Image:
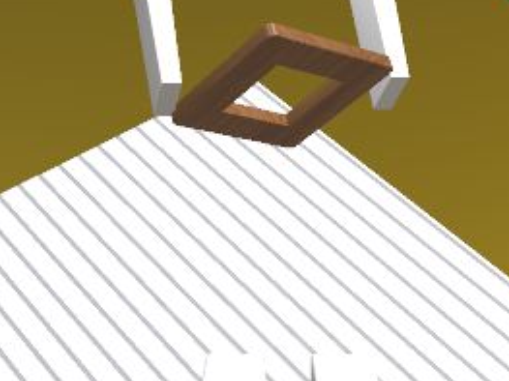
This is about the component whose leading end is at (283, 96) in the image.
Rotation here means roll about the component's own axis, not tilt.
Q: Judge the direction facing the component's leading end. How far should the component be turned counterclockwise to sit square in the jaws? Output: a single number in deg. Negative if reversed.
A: 28
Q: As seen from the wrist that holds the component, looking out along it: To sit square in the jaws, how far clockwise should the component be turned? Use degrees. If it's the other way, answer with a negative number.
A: 28
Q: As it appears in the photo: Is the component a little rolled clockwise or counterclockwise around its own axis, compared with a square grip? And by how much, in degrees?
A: clockwise, 28°
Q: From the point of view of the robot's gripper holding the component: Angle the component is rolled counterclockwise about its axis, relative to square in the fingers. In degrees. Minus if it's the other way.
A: 28
